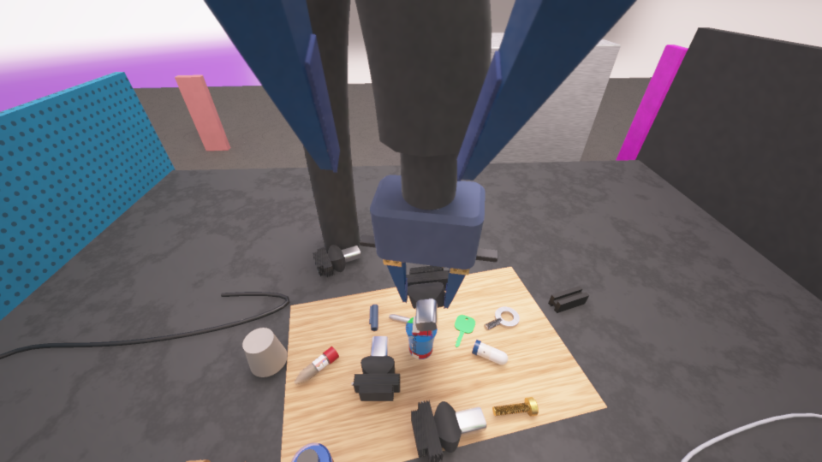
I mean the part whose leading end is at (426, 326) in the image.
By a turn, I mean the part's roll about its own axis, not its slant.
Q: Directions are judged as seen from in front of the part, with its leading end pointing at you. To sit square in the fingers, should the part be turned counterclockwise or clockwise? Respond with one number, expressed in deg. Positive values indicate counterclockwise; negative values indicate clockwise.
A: -12.9
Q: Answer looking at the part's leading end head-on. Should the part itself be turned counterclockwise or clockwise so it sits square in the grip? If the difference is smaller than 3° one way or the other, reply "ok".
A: clockwise
